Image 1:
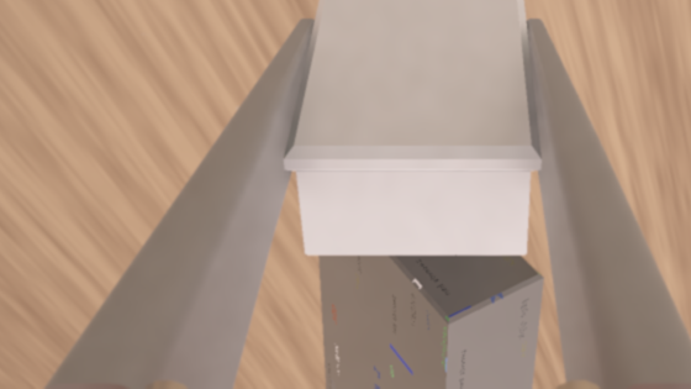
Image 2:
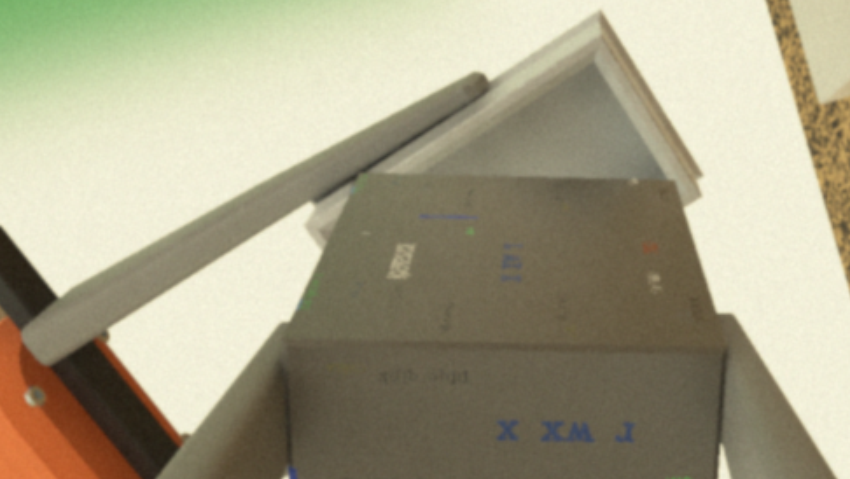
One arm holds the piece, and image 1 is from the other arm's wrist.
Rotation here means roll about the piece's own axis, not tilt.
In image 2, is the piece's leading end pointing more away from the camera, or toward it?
Away

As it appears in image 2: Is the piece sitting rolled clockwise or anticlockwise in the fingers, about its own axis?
Clockwise

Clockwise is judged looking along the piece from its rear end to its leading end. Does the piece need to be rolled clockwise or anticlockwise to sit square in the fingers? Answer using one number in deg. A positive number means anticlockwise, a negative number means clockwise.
2

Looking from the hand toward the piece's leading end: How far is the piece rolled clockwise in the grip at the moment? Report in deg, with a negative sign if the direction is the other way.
2

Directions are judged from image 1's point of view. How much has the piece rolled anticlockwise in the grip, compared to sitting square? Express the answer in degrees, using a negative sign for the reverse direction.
2
